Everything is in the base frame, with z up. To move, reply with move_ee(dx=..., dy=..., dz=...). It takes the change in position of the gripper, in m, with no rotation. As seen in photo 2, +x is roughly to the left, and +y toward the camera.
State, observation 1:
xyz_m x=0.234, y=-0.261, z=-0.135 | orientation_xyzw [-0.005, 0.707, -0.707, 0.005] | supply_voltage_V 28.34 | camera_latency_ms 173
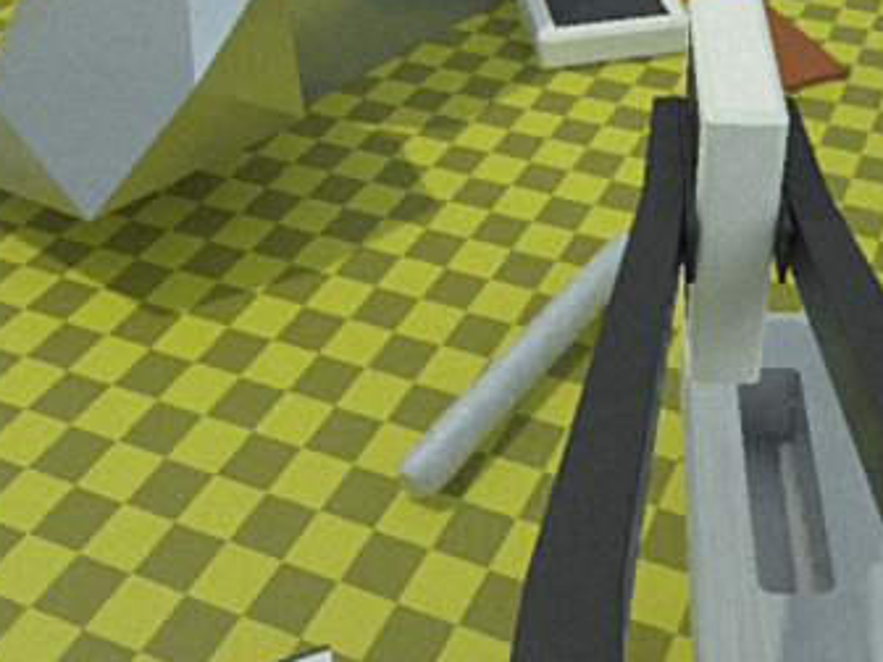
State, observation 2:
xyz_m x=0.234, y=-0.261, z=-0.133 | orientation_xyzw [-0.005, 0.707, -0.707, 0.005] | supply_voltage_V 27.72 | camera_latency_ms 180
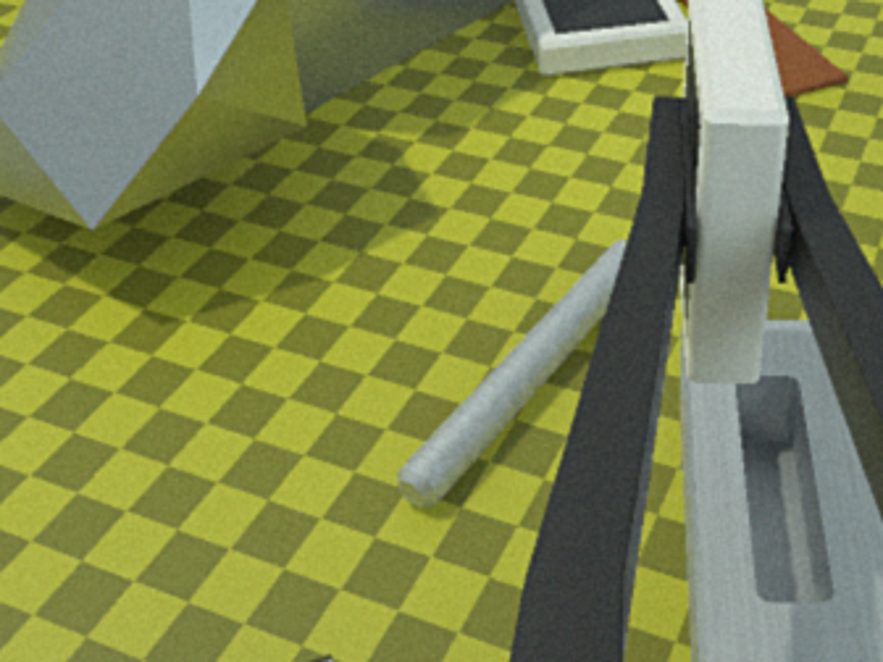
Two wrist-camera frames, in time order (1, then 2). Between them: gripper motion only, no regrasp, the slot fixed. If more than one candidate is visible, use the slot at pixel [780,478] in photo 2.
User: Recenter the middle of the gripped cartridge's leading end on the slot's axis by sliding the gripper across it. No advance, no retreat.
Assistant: move_ee(dx=-0.011, dy=0.015, dz=0.000)
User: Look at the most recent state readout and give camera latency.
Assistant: 180 ms
